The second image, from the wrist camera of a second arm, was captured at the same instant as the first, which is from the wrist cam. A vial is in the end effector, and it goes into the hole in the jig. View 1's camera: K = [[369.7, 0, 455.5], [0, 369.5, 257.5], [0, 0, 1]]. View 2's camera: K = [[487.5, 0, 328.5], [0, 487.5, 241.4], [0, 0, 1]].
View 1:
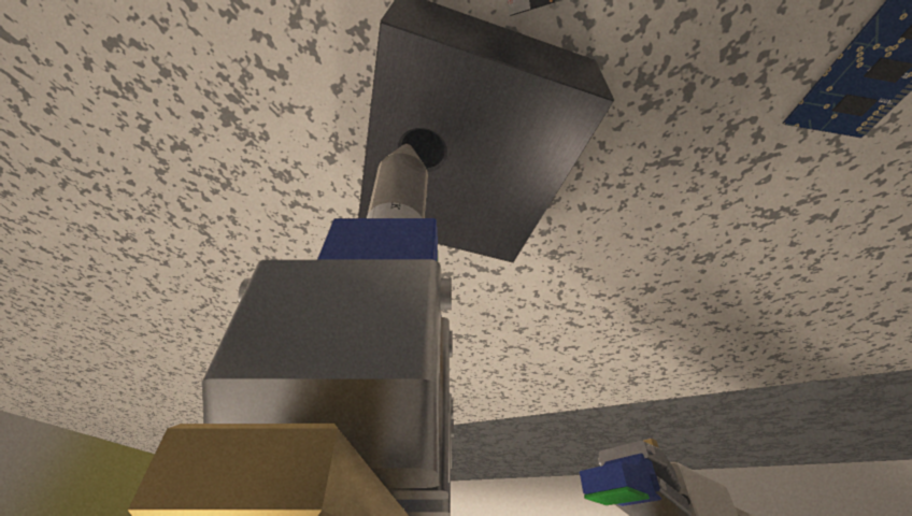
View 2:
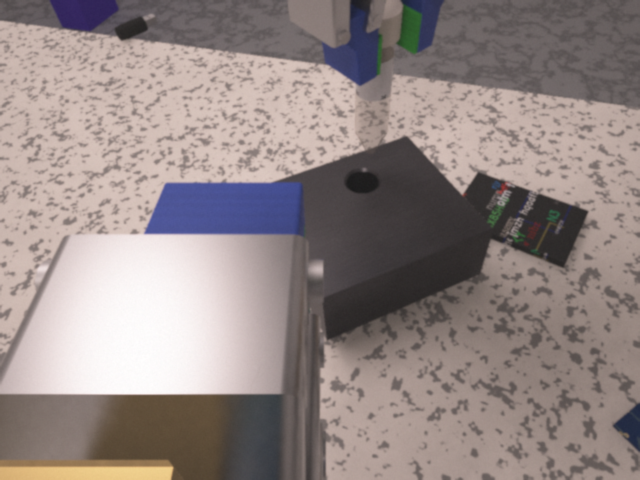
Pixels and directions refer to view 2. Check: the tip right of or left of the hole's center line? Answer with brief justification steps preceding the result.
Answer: Tip at (370, 151), hole at (362, 180)
Gap along the axis ≈ 12.8 mm
Pushed straight in, it lands at (369, 170)
Its miss has a component of 7.3 px right
Scale that way ≈ 1.88 px/mm
Offset = 7.3 / 1.88 = 3.9 mm
Answer: right
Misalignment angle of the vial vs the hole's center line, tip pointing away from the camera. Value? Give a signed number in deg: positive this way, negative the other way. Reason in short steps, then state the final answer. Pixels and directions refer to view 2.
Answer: Tip at (370, 151)
30 mm back along its center line: (372, 104)
If it were straight, that would be at (370, 101)
The difference has a component of 2.8 px towards the camera
At about 1.24 px/mm, that's 2.8 / 1.24 = 2.3 mm
Its back end leans asin(2.3 / 30) = 4° that way, so its tip points away from the camera
Answer: 4
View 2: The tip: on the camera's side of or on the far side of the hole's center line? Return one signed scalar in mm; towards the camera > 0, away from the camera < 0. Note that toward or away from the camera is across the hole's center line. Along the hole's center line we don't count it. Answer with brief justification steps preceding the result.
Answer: View 2: tip at (370, 151), hole at (362, 180)
View 1: tip at (406, 149), hole at (422, 151)
Let g be the gap along the axis, d the offset away from view 2's camera, and s the offset to the right in view 2
s ≈ 3.9 mm
In view 2 it looks 15.0 mm out along the axis: 0.73 g + 0.68 d - 0.01 s = 15.0
In view 1 it looks -5.5 mm across the axis (right is positive): -0.89 d + 0.46 s = -5.5
Solving: g = 13.0 mm, d = 8.2 mm
Answer: -8.2
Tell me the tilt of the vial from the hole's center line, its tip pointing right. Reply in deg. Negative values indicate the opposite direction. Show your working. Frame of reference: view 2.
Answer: Tip at (370, 151)
30 mm back along its center line: (372, 104)
If it were straight, that would be at (370, 101)
The difference has a component of 1.9 px right
At about 2.13 px/mm, that's 1.9 / 2.13 = 0.9 mm
Its back end leans asin(0.9 / 30) = 2° that way, so its tip points left
Answer: -2
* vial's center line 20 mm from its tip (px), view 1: (401, 184)
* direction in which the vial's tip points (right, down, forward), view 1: [0.00, -0.76, 0.65]
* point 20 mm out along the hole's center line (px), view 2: (362, 150)
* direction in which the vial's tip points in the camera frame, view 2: [0.03, 0.59, 0.81]
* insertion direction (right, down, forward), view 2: [0.06, 0.64, 0.76]
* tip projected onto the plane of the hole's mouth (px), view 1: (412, 130)
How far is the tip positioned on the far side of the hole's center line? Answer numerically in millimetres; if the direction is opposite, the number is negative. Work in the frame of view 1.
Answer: -7.0
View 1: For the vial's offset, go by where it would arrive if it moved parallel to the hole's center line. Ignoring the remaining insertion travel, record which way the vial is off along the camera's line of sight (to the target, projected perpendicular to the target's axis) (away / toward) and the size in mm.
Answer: Toward, 7.0 mm
